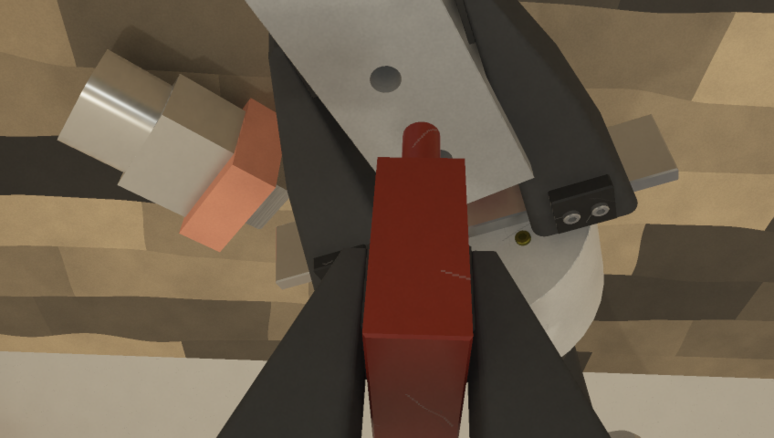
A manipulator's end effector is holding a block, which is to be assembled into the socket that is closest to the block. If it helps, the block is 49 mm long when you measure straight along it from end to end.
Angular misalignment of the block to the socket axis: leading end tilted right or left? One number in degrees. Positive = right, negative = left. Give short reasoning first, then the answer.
Leading end at [420, 186]
30 mm back along its center line: [417, 312]
If it were straight, that would be at [432, 308]
The difference has a component of 14.5 px left
At about 5.89 px/mm, that's 14.5 / 5.89 = 2.5 mm
Its back end leans asin(2.5 / 30) = 5° that way, so its leading end points right
=> 5

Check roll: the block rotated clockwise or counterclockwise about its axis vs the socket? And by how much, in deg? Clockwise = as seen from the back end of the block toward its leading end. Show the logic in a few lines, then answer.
Across its leading end, its midline runs from [403, 186] to [437, 186]
Matched to the socket, that would run from [405, 191] to [435, 181]
So it's rolled about 27° clockwise
=> clockwise, 27°

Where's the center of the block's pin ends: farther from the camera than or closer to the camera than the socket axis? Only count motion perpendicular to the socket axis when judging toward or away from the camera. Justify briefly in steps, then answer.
Leading end at [420, 186], socket at [413, 122]
Gap along the axis ≈ 28.6 mm
Pushed straight in, it lands at [412, 102]
Its miss has a component of 20.3 px closer to the camera
Scale that way ≈ 3.42 px/mm
Offset = 20.3 / 3.42 = 5.9 mm
=> closer

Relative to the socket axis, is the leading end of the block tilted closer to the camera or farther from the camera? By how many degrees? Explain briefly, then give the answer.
Leading end at [420, 186]
30 mm back along its center line: [417, 312]
If it were straight, that would be at [432, 308]
The difference has a component of 3.3 px farther from the camera
At about 3.45 px/mm, that's 3.3 / 3.45 = 1.0 mm
Its back end leans asin(1.0 / 30) = 2° that way, so its leading end points closer to the camera
=> closer, 2°
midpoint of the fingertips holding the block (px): [418, 274]
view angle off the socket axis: 38°
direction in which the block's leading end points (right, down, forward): [0.05, -0.74, 0.67]
